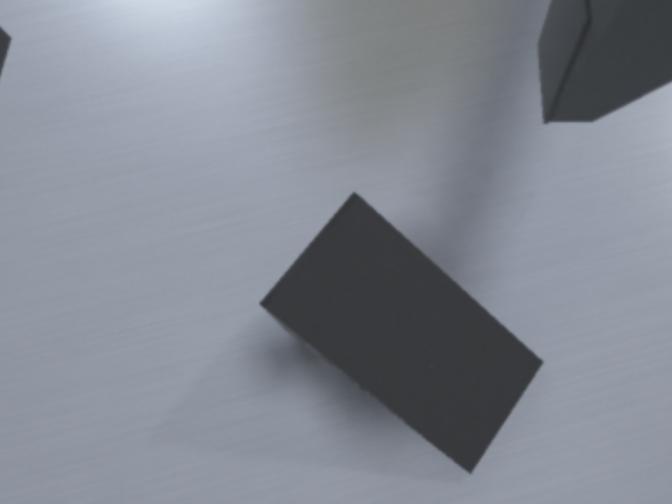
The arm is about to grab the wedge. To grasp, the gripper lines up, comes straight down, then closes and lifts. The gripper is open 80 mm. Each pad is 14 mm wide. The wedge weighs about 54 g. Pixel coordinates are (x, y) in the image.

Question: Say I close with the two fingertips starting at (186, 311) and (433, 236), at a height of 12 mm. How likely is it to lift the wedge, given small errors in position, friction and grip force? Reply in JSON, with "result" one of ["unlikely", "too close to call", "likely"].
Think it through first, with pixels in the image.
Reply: Way in: clear.
The fingers overlap it by 26 mm from their tips.
They meet a corner or a slope.
That's too steep for friction to hold.
Answer: {"result": "unlikely"}
